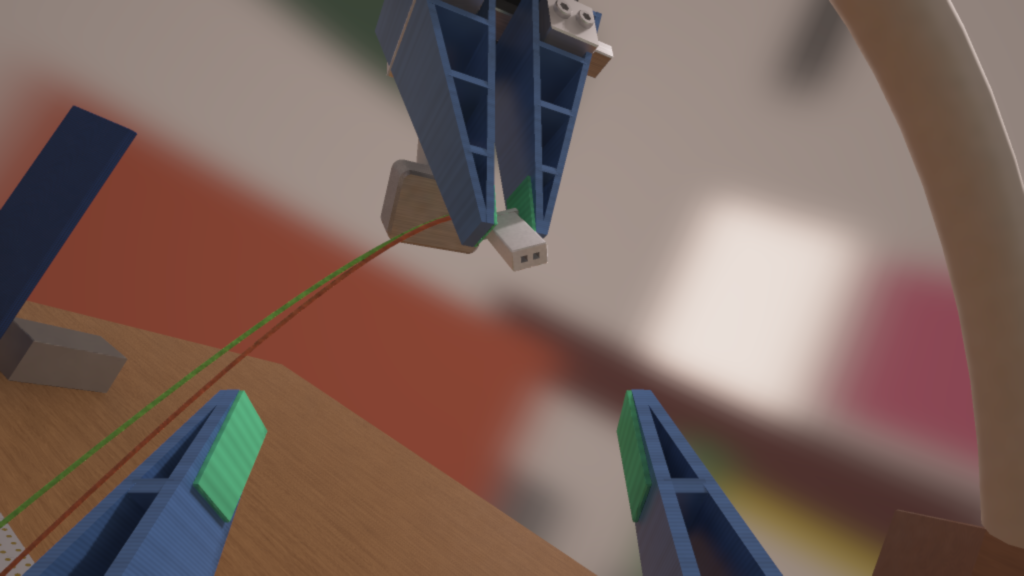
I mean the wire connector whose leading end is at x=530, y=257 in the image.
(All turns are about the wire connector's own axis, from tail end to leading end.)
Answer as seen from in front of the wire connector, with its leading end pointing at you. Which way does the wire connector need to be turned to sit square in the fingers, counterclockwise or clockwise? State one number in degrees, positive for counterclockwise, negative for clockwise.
-25
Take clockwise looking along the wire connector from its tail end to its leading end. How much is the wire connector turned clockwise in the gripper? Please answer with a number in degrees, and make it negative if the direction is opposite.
25
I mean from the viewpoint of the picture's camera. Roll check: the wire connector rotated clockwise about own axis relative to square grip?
no
